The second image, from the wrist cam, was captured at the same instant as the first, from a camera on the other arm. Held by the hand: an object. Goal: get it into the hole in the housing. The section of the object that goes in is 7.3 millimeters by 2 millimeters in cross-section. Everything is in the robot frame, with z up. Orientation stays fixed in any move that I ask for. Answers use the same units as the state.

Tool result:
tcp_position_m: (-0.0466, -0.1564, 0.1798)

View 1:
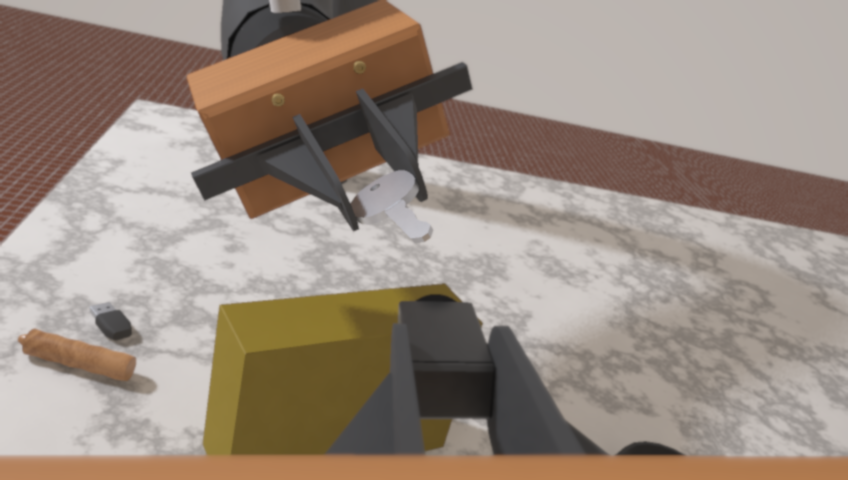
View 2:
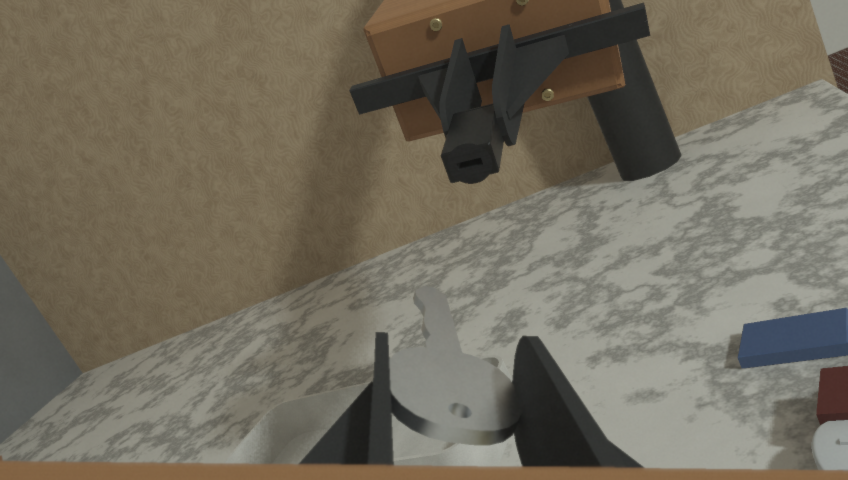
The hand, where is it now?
(-0.0466, -0.1564, 0.1798)
